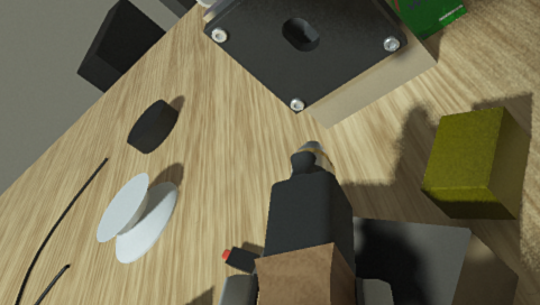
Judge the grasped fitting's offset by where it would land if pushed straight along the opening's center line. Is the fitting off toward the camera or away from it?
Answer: away
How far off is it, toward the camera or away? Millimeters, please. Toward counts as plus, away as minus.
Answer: -6.4 mm
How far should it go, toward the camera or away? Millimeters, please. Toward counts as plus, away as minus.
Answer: +6.4 mm
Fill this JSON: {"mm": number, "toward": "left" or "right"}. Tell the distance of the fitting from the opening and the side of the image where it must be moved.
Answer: {"mm": 7.8, "toward": "left"}
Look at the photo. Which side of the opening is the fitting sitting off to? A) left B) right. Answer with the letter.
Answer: B
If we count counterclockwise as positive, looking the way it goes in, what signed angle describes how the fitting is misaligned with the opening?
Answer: -18.1°
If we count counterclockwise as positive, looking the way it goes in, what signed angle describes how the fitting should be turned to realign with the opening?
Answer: 18.1°
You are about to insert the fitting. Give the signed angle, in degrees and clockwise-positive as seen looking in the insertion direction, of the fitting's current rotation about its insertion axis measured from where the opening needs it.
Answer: +18.1°
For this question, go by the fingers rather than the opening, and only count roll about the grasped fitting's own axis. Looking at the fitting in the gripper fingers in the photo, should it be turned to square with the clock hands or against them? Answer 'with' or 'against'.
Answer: with
